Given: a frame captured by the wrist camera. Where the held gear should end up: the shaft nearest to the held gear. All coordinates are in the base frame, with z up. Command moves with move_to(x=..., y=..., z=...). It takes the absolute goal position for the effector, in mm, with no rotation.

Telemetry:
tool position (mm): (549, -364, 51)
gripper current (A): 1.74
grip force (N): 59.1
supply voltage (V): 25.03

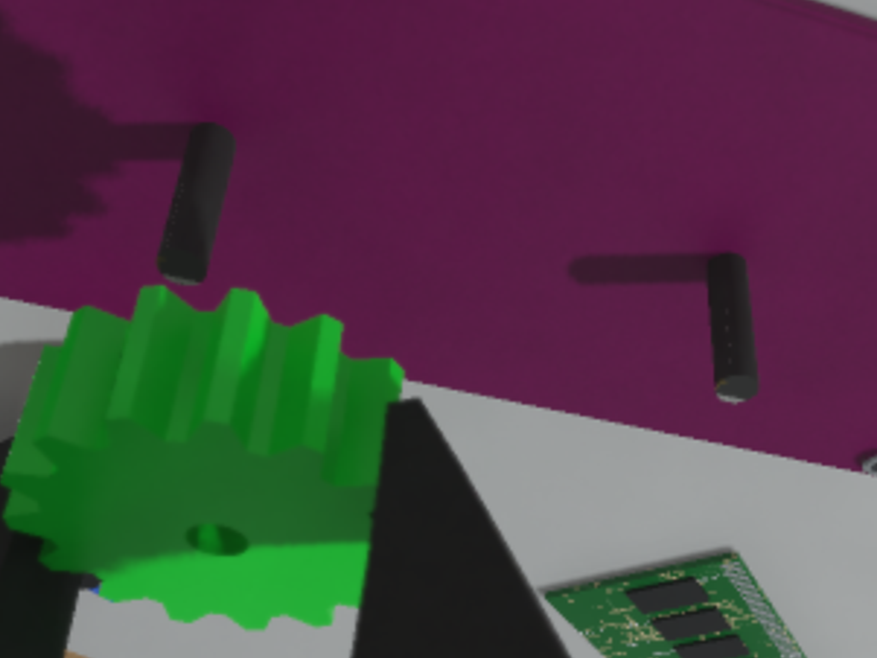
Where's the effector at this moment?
(549, -364, 51)
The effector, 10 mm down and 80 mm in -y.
move_to(x=549, y=-444, z=41)
